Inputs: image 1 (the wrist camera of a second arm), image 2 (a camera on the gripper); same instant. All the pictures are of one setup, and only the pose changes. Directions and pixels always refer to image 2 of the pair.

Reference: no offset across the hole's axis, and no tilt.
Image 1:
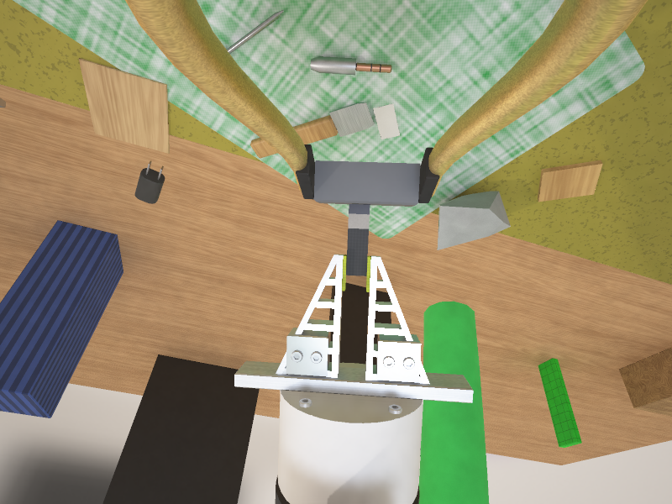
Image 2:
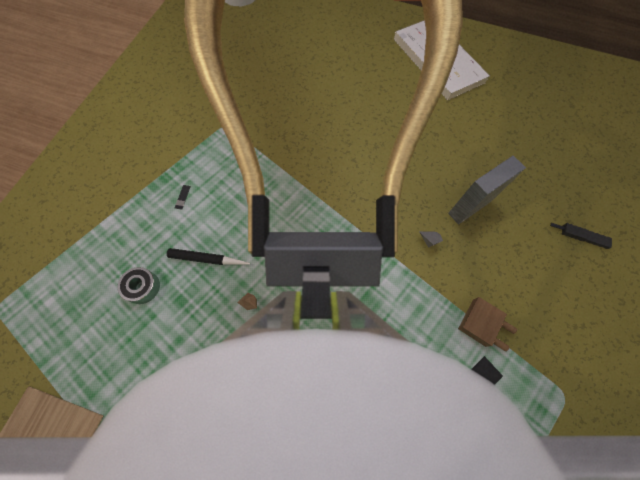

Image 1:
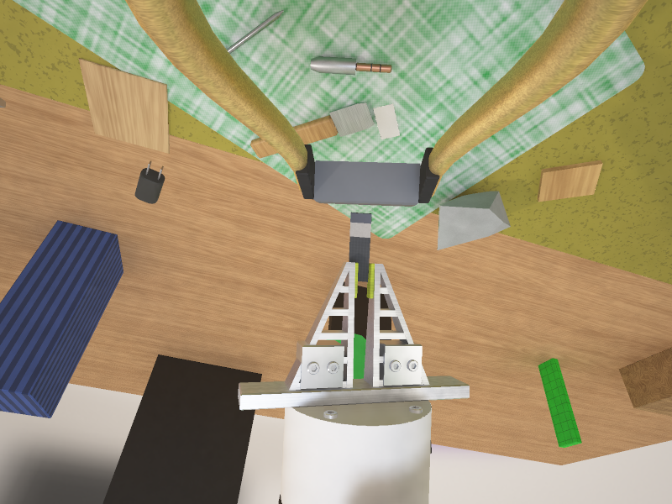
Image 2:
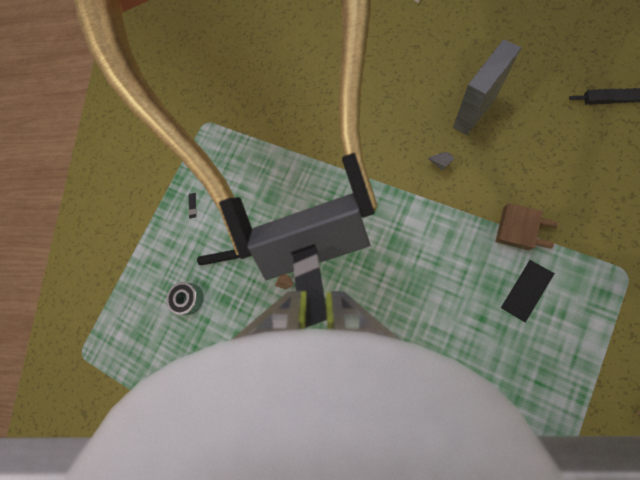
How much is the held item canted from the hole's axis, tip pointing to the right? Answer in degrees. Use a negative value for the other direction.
-4
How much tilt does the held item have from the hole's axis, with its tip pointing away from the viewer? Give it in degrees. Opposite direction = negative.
-12
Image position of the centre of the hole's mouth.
(303, 250)
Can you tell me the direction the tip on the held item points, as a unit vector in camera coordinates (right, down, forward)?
[-0.11, -0.63, 0.76]

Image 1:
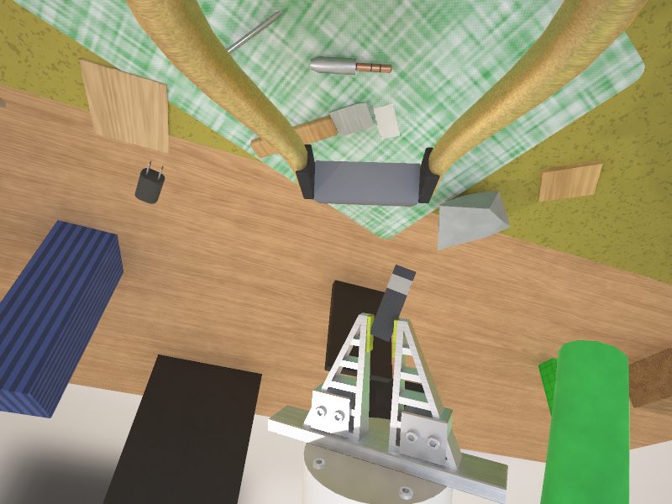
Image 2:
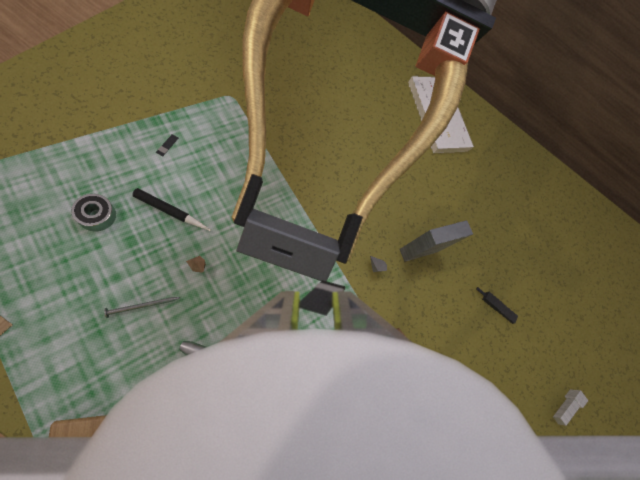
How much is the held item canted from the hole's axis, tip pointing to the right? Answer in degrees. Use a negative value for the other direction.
15
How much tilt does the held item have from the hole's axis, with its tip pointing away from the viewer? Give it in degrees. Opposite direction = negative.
14
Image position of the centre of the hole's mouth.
(282, 251)
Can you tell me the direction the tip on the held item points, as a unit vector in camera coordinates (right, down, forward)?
[0.24, -0.10, 0.97]

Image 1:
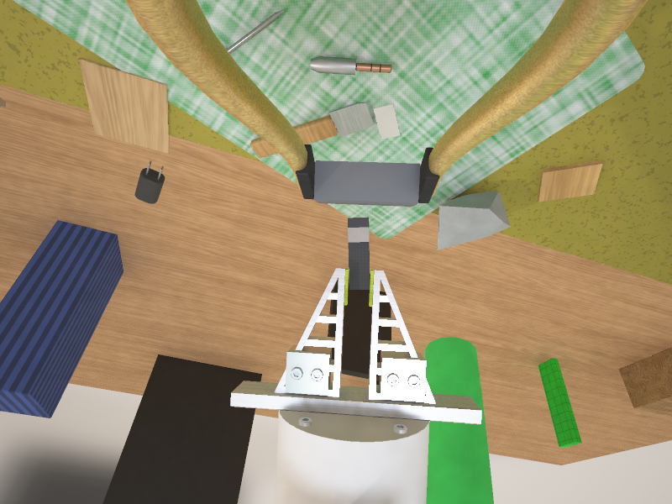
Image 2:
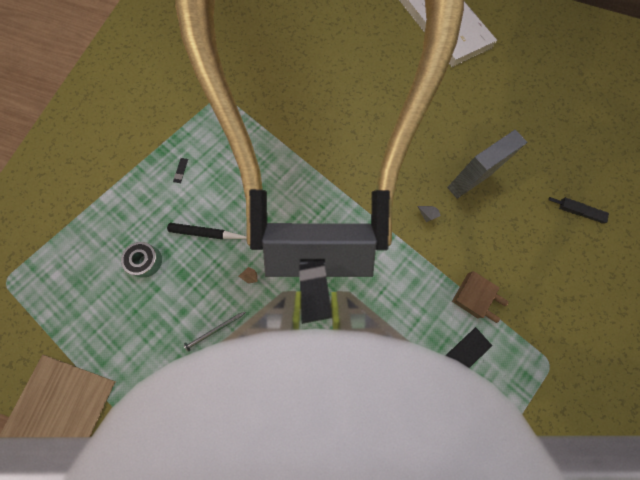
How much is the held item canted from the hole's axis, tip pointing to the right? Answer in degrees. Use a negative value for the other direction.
-4
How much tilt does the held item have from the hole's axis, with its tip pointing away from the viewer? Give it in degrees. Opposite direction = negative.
1
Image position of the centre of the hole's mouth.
(312, 261)
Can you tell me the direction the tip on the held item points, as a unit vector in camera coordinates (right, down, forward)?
[-0.07, -0.45, 0.89]

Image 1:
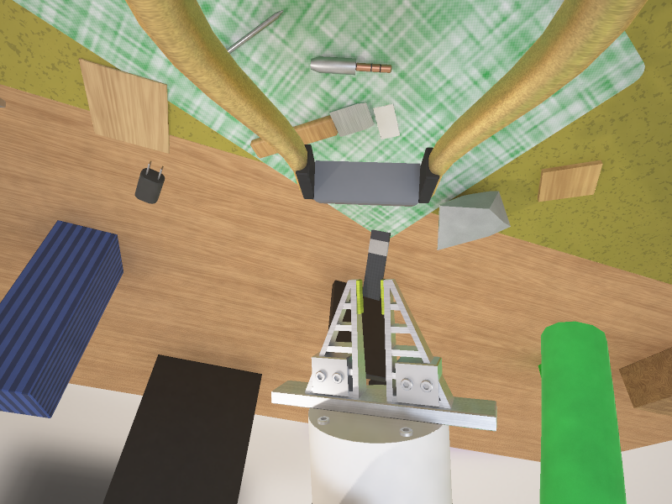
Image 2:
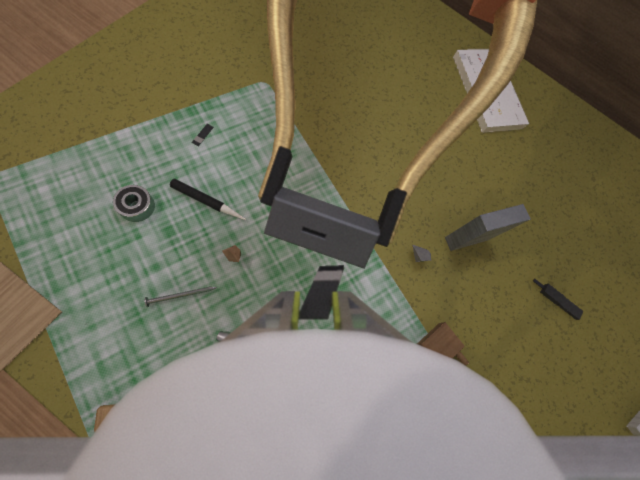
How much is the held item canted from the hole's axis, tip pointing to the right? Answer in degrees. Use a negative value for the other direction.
6
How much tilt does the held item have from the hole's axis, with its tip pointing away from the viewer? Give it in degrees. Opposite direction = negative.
-3
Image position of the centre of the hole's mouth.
(314, 233)
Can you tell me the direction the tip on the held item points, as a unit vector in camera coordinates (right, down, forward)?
[0.21, -0.40, 0.89]

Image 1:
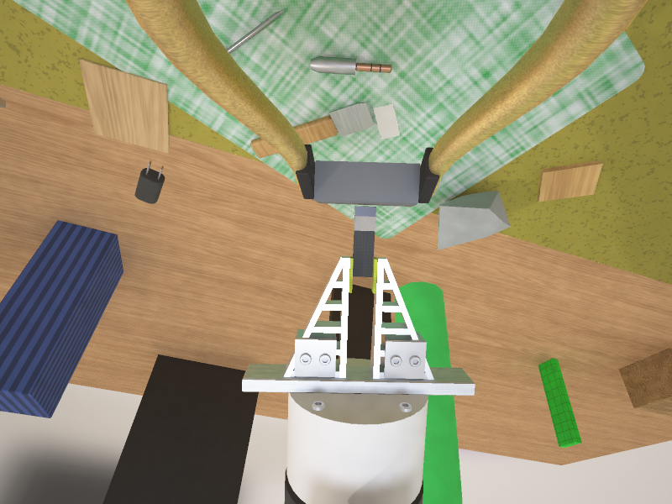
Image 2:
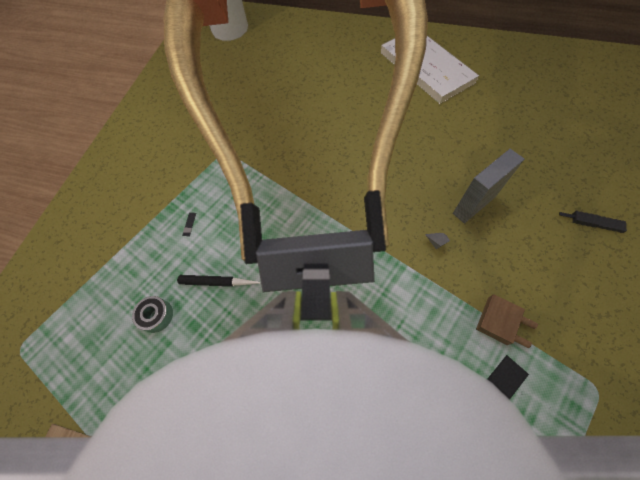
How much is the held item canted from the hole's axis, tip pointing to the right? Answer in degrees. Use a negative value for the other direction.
-1
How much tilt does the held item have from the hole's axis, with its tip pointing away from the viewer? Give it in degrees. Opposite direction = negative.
-7
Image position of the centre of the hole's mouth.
(309, 269)
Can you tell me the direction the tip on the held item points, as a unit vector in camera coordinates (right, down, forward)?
[-0.01, -0.42, 0.91]
